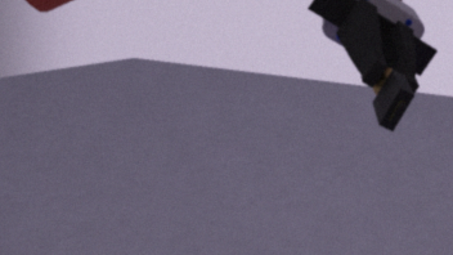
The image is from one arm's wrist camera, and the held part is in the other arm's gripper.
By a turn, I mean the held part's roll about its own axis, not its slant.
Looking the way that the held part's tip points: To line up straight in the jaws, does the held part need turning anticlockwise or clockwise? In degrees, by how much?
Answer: Anticlockwise, 3°
